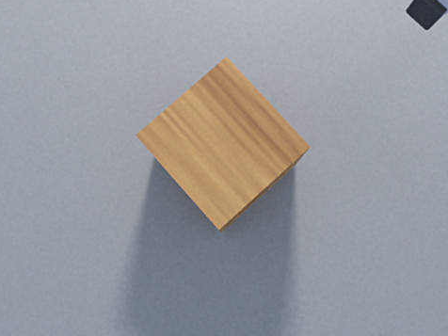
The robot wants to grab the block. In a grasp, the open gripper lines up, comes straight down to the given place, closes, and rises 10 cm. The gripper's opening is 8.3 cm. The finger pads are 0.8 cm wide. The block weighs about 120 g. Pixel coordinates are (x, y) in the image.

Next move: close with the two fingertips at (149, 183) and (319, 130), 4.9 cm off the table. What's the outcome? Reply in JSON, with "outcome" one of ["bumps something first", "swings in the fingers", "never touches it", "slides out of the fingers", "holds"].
{"outcome": "holds"}
